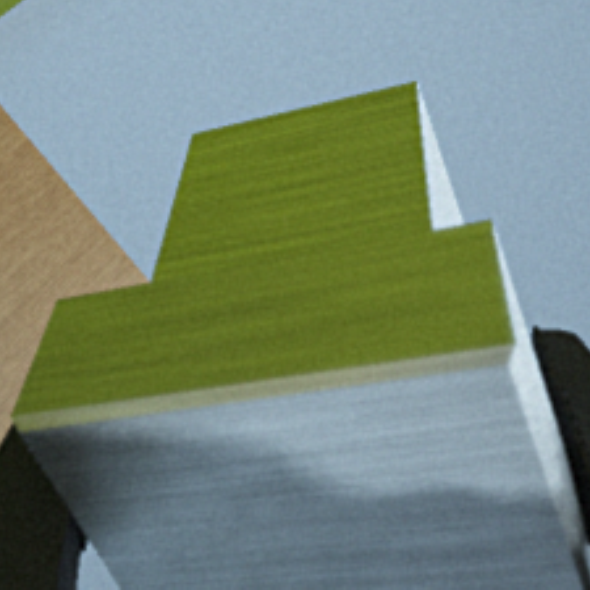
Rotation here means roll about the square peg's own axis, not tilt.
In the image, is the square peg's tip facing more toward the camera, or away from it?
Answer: away

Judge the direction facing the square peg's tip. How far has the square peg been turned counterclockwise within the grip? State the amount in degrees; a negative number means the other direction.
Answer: -18

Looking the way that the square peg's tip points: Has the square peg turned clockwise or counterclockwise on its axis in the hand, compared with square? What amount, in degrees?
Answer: counterclockwise, 18°
